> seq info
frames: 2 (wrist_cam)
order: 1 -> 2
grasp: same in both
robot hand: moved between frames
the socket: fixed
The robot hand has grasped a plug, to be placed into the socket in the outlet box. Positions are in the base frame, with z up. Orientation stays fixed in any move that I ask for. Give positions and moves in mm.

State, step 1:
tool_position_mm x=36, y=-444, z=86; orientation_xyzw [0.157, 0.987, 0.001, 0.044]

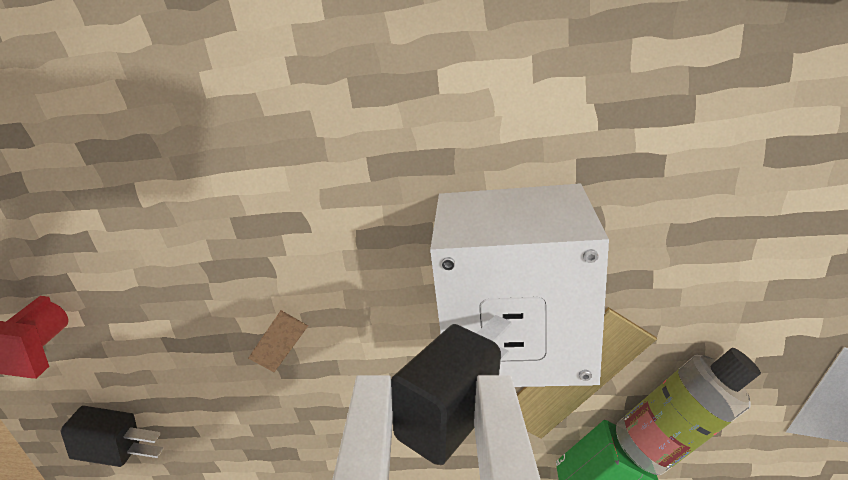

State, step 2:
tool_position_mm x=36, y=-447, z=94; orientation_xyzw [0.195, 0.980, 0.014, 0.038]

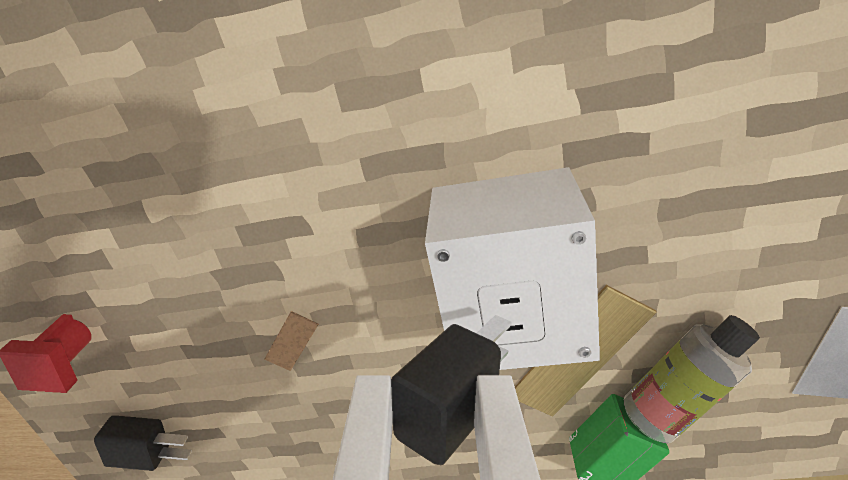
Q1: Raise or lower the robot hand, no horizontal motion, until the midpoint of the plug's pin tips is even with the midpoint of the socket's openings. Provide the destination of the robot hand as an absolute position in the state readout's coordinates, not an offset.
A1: x=36, y=-447, z=81
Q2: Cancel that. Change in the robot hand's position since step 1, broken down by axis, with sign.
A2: x=0, y=-3, z=8
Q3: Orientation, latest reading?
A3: [0.195, 0.980, 0.014, 0.038]
